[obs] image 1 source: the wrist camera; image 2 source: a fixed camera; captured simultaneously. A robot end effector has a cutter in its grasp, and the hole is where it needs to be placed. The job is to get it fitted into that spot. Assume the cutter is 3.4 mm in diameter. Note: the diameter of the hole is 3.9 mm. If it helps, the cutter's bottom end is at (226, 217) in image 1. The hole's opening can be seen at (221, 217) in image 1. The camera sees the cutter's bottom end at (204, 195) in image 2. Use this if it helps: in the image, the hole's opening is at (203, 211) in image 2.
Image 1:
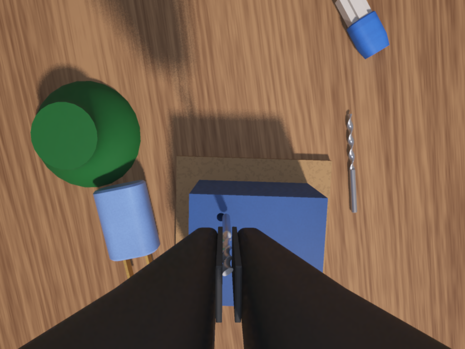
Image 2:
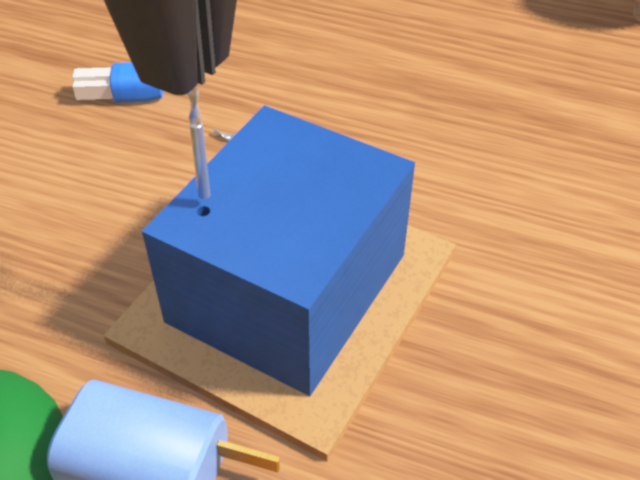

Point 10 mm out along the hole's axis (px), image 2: (199, 185)

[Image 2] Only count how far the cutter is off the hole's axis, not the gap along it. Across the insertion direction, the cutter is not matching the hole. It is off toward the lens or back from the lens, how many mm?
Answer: Back from the lens, 2.4 mm.

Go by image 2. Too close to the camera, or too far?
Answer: Too far.
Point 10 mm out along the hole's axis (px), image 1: (220, 223)
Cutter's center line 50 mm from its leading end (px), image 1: (227, 262)

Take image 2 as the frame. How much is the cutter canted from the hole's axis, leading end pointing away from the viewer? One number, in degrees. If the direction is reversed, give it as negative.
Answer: -1
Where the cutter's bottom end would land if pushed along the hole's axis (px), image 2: (205, 204)
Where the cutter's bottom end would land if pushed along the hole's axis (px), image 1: (226, 215)

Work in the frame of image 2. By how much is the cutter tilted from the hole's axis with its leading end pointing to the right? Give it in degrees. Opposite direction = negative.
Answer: -1

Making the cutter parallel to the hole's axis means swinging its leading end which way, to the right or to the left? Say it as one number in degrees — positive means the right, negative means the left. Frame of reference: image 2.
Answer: 1

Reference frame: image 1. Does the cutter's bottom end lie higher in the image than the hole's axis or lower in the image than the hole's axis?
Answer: Higher
